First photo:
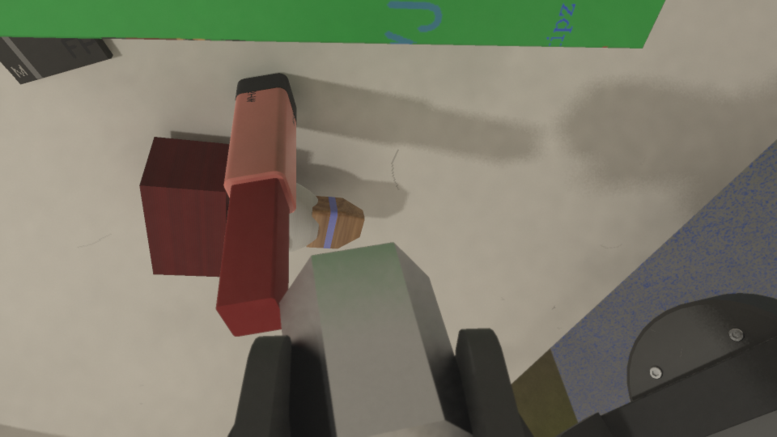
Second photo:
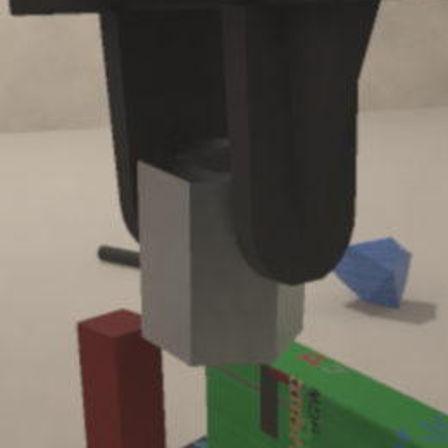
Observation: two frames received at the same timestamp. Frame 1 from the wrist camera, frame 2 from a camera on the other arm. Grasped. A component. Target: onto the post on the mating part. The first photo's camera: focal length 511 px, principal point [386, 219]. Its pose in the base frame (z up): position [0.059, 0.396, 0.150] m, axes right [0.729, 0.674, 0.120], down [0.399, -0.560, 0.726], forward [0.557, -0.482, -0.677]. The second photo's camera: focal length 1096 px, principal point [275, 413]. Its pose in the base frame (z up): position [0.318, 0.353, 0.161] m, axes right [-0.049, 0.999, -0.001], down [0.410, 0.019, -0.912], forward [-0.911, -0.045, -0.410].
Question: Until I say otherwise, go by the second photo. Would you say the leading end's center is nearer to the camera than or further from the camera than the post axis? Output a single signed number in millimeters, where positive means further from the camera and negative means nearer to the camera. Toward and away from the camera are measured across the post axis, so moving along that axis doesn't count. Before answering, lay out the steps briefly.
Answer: The second photo: leading end at [223, 334], post at [118, 322]
The first photo: leading end at [355, 288], post at [253, 318]
Let g be the gap along the axis, d the offset away from the second photo's camera, and s the offset to the right in the second photo
s ≈ 20.6 mm
In the second photo it looks -3.4 mm out along the axis: 0.94 g + 0.33 d - 0.02 s = -3.4
In the first photo it looks 20.1 mm across the axis (right is positive): -0.93 d + 0.37 s = 20.1
Solving: g = 1.5 mm, d = -13.4 mm
Answer: -13.4
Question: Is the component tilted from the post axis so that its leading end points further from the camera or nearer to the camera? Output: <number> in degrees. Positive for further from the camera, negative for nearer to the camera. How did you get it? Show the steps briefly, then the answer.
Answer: Leading end at [223, 334]
30 mm back along its center line: [225, 183]
If it were straight, that would be at [219, 179]
The difference has a component of 3.2 px nearer to the camera
At about 1.23 px/mm, that's 3.2 / 1.23 = 2.6 mm
Its tail end leans asin(2.6 / 30) = 5° that way, so its leading end points further from the camera
Answer: 5
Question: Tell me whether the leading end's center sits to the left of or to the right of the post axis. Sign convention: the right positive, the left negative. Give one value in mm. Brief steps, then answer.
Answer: Leading end at [223, 334], post at [118, 322]
Gap along the axis ≈ 1.5 mm
Pushed straight on, it lands at [223, 341]
Its miss has a component of 103.9 px to the right
Scale that way ≈ 5.05 px/mm
Offset = 103.9 / 5.05 = 20.6 mm
Answer: 20.6
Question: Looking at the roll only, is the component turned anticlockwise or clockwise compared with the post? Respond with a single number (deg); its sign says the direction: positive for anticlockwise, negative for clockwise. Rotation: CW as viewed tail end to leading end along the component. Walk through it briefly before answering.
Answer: Across its leading end, its midline runs from [165, 352] to [277, 317]
Matched to the post, that would run from [170, 355] to [271, 315]
So it's rolled about 7° clockwise
Answer: -7
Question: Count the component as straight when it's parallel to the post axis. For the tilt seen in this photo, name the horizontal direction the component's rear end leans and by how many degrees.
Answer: Right, 2°
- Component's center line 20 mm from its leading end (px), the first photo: [374, 378]
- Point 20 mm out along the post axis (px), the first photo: [247, 407]
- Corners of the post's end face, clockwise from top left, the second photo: [74, 322], [123, 308], [162, 321], [113, 337]
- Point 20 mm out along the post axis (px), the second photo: [112, 225]
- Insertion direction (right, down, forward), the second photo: [0.00, 0.91, 0.41]
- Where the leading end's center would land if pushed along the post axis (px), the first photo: [354, 282]
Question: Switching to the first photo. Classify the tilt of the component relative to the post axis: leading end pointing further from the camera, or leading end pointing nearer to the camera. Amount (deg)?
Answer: Nearer, 1°
